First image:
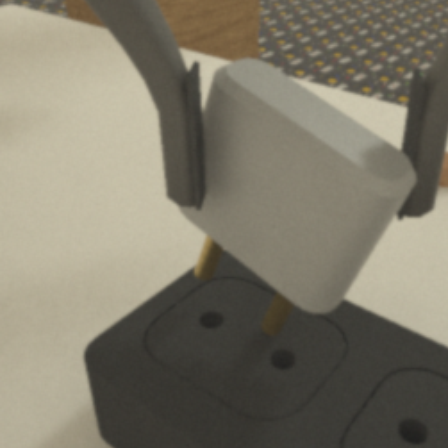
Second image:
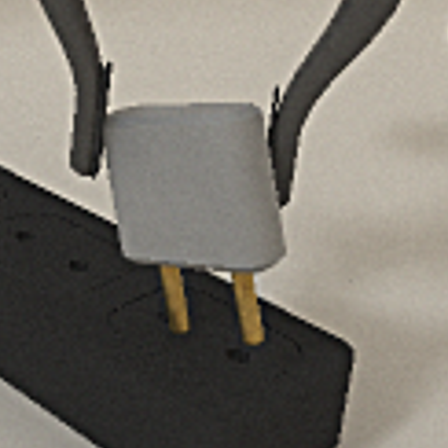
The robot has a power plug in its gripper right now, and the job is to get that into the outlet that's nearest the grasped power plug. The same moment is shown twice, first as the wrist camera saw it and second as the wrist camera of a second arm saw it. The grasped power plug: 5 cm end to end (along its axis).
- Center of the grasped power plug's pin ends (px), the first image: (236, 300)
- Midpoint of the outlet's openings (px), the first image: (245, 338)
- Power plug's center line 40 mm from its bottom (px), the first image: (297, 160)
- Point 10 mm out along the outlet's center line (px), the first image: (245, 302)
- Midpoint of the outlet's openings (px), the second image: (203, 335)
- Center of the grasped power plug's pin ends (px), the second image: (216, 336)
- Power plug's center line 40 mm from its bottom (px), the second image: (183, 153)
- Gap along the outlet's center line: 4.5 mm
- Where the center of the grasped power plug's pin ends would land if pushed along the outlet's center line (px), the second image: (213, 354)
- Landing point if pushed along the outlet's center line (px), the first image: (236, 316)

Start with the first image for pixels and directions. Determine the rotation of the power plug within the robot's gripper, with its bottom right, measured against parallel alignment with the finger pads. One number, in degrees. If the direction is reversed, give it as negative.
-17

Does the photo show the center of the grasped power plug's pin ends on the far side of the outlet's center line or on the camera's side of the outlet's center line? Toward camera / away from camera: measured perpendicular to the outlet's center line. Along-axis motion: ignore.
Far side

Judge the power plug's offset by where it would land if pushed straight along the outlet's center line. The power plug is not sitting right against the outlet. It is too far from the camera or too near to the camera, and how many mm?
Too far from the camera, by 6.9 mm.

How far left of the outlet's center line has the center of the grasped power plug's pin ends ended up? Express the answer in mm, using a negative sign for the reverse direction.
1.9

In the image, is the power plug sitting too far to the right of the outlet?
No

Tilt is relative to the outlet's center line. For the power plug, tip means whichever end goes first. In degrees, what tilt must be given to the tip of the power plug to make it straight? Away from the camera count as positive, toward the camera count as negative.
-11°

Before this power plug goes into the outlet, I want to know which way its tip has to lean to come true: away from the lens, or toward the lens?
Toward the lens

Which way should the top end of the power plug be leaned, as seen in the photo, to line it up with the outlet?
Left

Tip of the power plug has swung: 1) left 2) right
1

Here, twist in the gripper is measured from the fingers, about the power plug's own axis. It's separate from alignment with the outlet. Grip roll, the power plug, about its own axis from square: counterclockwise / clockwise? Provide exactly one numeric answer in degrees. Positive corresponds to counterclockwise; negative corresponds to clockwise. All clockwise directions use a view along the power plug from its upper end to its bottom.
-32

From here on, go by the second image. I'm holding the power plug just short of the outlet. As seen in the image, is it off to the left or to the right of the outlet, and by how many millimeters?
To the right, 2.6 mm

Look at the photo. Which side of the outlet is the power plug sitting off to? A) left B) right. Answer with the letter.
B
